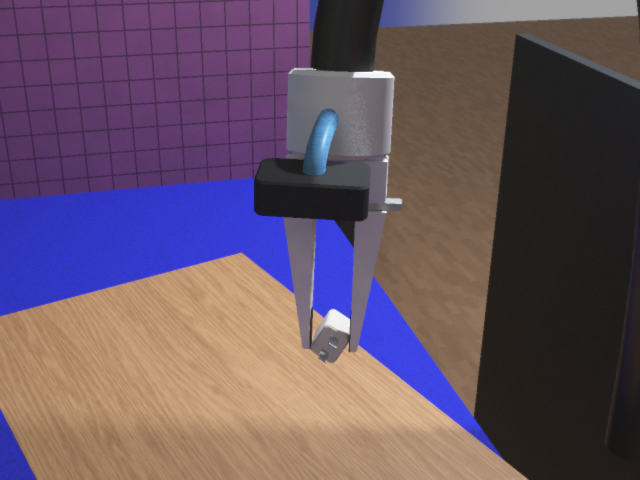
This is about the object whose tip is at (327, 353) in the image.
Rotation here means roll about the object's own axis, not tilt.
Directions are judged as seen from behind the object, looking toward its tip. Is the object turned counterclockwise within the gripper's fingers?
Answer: yes
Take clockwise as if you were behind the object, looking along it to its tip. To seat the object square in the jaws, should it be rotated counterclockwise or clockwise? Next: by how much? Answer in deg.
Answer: clockwise, 31 degrees
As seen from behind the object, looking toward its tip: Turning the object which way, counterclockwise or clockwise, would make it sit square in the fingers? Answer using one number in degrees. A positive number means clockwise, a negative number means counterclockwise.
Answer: 31
